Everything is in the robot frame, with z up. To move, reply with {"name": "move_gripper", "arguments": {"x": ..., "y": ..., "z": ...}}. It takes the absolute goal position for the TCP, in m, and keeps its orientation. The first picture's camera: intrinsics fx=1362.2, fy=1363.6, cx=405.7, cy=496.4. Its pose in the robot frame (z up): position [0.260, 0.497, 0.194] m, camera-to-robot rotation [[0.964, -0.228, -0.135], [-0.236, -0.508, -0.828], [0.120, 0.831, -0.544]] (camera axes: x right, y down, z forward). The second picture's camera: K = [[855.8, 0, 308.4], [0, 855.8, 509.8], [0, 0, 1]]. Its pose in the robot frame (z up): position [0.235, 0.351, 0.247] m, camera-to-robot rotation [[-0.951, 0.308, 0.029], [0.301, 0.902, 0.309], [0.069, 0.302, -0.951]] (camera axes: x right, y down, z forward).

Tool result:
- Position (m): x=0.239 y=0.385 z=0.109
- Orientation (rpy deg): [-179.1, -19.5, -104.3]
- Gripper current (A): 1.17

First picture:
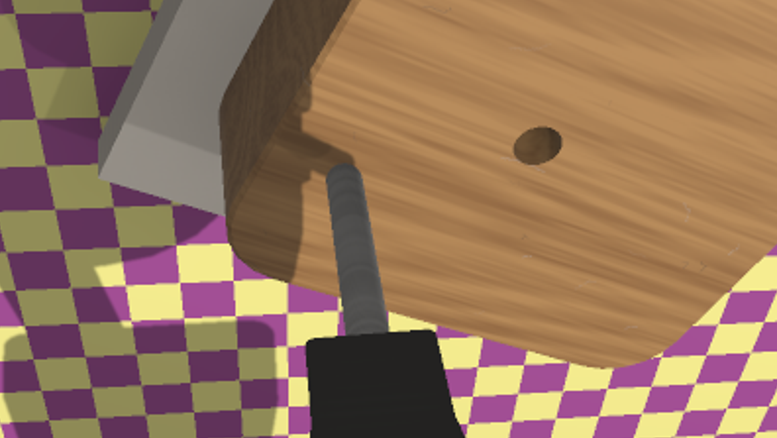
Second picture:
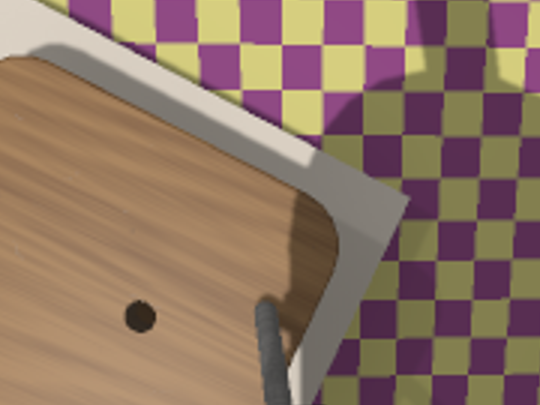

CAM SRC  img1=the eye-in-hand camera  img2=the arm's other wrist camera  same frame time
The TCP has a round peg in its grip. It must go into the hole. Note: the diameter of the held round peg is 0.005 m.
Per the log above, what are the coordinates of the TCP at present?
x=0.239 y=0.385 z=0.109
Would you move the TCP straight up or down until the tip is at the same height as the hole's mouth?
{"name": "move_gripper", "arguments": {"x": 0.239, "y": 0.385, "z": 0.105}}
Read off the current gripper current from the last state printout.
1.17 A
